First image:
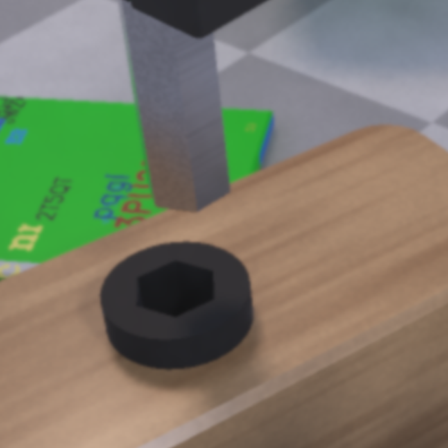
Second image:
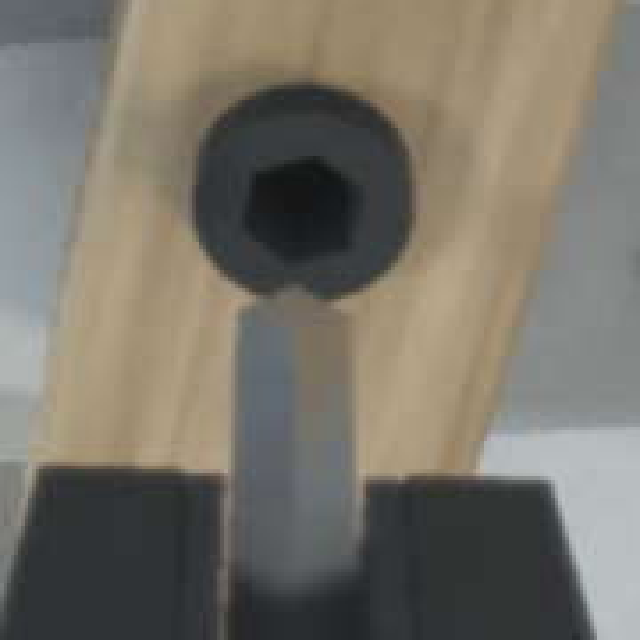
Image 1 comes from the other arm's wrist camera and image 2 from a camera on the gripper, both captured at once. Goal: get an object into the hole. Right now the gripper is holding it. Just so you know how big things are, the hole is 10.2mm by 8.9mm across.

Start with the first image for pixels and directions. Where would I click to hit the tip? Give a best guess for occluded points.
[189, 191]

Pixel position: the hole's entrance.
[175, 288]

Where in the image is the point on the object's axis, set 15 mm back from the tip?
[173, 72]

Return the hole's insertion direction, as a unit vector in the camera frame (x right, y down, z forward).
[0.02, 0.74, 0.67]

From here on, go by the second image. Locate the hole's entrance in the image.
[303, 210]

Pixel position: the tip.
[292, 336]

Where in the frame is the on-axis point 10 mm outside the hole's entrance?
[303, 280]

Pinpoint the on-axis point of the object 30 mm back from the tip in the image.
[291, 602]

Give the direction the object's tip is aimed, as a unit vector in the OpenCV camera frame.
[0.04, -0.45, 0.89]

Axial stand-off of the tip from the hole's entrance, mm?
12 mm

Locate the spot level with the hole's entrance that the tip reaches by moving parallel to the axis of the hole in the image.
[293, 247]

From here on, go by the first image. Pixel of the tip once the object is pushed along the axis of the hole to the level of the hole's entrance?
[200, 276]

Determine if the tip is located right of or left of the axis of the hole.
Right

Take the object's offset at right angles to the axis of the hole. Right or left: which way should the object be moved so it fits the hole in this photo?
left

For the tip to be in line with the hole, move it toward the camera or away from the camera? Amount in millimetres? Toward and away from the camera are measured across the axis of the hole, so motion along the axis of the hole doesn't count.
Toward, 1 mm

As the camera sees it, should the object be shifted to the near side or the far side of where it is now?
the near side

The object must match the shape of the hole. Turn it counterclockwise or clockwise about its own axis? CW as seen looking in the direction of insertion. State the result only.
Clockwise

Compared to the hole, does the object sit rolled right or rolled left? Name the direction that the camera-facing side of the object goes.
Right

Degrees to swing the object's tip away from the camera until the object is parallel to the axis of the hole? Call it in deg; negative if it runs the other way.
0.0
